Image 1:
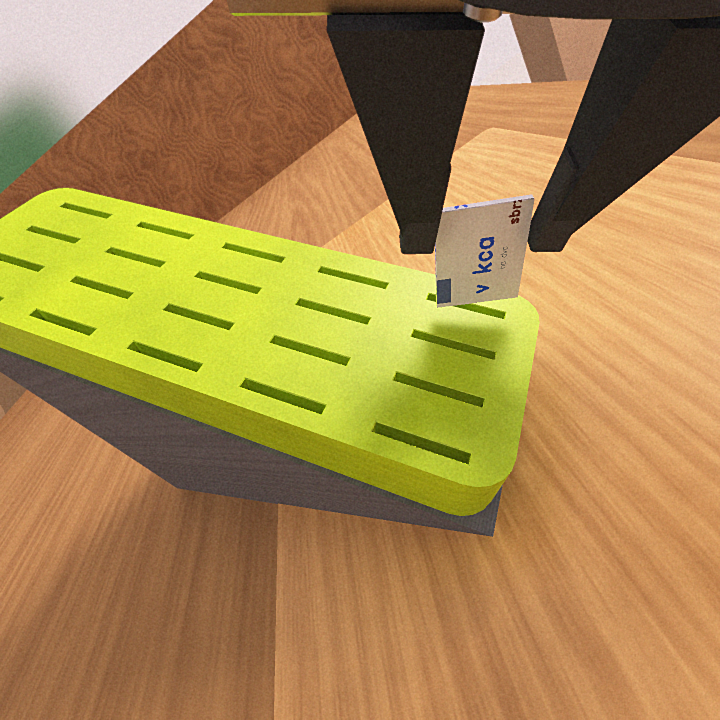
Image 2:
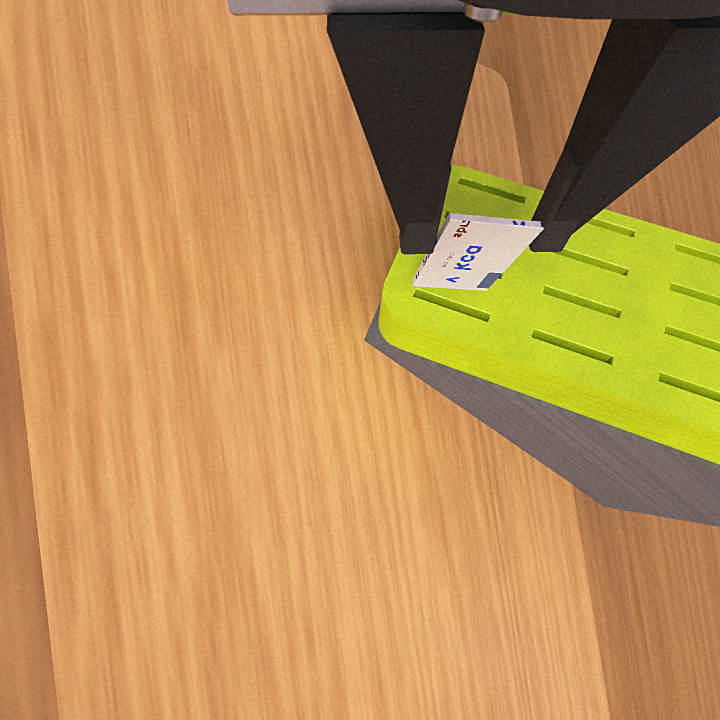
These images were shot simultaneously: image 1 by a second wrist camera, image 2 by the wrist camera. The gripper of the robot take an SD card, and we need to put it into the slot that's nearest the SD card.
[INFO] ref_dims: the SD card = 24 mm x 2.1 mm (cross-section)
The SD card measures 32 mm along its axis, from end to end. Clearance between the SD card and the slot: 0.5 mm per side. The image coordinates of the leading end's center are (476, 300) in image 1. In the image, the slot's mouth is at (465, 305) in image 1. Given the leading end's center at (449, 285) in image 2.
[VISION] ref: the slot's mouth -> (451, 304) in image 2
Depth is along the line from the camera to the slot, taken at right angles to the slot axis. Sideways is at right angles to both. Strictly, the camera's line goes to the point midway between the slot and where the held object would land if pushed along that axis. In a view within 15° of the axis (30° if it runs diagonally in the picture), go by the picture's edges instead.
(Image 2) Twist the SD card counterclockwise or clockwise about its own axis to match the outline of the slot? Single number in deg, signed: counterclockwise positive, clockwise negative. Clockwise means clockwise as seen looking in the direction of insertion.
-23

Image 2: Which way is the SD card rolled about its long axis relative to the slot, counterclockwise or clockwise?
counterclockwise

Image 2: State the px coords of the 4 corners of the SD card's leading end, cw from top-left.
(411, 280), (485, 285), (486, 291), (412, 286)

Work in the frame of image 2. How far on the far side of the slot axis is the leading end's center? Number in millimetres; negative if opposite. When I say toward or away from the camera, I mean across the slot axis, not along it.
3

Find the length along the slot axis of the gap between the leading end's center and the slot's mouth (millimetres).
6

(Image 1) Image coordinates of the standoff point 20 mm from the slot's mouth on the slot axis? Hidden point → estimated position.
(478, 254)

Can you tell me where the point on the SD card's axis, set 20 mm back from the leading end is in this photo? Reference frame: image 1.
(480, 244)

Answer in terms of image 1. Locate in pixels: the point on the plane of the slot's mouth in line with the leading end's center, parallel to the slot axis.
(472, 313)

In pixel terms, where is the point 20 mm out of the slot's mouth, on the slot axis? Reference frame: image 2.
(468, 268)

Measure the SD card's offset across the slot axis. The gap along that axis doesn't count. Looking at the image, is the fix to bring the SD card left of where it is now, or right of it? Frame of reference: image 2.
The fix is to bring it right.

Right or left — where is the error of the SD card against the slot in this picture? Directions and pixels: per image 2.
Left

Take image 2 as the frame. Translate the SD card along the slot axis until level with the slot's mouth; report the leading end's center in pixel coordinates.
(445, 295)

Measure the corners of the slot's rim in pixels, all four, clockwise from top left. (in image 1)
(429, 293), (505, 312), (504, 318), (426, 299)

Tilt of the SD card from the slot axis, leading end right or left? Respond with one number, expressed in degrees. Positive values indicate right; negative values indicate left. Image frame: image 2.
-9

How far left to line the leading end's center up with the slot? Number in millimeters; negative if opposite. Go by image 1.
3

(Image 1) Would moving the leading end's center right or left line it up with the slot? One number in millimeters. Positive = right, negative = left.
-3

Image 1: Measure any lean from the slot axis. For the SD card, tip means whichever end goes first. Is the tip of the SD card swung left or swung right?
It's swung right.
